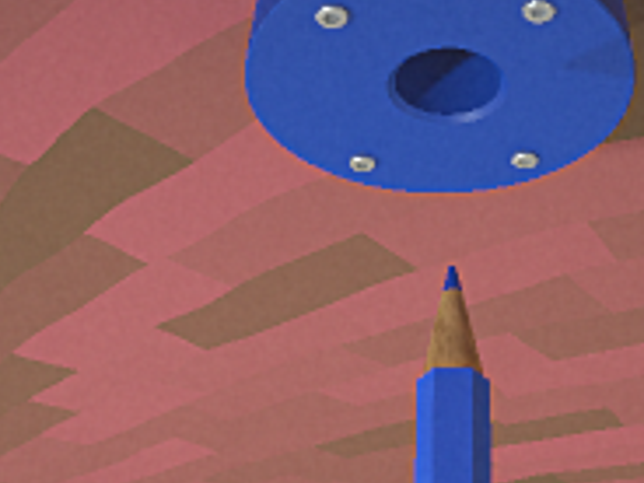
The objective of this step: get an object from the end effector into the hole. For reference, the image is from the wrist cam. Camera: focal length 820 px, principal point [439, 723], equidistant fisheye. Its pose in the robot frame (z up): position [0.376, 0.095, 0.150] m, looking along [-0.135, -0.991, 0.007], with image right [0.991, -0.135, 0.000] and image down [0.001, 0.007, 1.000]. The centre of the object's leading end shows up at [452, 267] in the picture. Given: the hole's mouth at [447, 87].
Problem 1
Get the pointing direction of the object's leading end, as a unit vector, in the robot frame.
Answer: [0.00, 0.01, -1.00]
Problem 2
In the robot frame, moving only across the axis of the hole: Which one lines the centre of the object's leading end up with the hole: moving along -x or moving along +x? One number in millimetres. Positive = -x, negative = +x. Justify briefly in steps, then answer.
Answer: Move right ≈ -0.5 mm, along [0.99, -0.12, 0.00]
Move to the far side ≈ 0.0 mm, along [-0.12, -0.99, 0.00]
x: -0.5 × 0.99 + 0.0 × -0.12 = -0.5 mm
Answer: +0.5
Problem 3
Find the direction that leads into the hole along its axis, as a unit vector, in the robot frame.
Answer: [0.00, 0.00, -1.00]
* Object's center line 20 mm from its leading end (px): [453, 384]
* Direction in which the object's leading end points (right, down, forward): [0.00, -1.00, -0.01]
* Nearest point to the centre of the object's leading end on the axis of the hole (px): [449, 267]
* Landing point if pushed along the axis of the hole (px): [450, 87]
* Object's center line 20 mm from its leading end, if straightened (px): [453, 384]
